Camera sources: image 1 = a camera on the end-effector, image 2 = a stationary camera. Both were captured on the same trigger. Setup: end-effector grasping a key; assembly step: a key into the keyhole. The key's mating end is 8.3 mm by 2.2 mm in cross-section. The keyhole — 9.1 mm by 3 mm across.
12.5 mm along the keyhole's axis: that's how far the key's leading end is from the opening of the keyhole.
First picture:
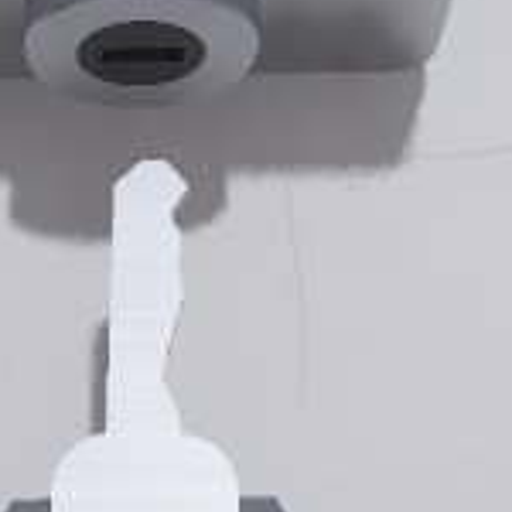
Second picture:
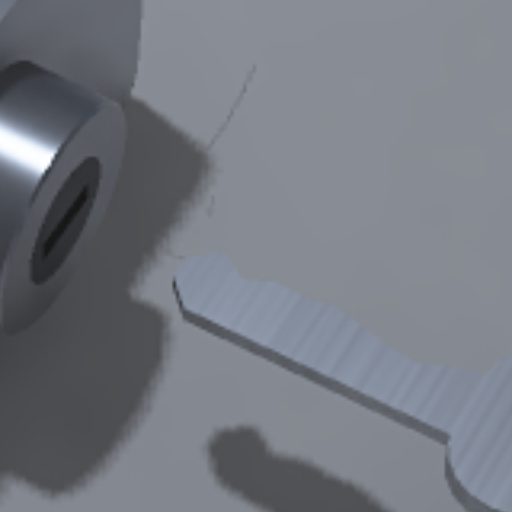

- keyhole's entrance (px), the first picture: (141, 54)
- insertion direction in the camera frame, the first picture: [0.00, -0.98, 0.22]
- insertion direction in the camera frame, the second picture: [-0.86, -0.43, 0.26]
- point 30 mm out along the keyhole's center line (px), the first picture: (143, 312)
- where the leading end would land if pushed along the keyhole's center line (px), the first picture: (152, 61)
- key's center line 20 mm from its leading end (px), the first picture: (149, 334)
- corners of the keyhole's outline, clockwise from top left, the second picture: (88, 180), (87, 198), (42, 260), (43, 244)
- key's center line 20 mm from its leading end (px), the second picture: (357, 356)
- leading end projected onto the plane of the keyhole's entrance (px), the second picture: (71, 220)
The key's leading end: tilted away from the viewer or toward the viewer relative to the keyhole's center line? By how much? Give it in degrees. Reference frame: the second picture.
4.5 deg away
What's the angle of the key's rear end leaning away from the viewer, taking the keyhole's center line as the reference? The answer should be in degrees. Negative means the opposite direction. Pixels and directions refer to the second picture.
-4.5
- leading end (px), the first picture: (153, 165)
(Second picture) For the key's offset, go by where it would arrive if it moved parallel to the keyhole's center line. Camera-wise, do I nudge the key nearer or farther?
nearer
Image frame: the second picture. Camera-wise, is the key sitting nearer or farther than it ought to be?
farther
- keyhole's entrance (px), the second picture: (65, 220)
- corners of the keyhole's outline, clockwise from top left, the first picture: (99, 48), (182, 46), (182, 60), (100, 62)
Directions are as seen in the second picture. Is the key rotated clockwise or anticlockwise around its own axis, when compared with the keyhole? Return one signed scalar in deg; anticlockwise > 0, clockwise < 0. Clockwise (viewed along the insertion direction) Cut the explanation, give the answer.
0.0
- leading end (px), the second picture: (179, 272)
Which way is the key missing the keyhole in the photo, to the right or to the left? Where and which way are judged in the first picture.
It's missing it to the right.
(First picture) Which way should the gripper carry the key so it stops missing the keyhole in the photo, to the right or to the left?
It should carry it to the left.
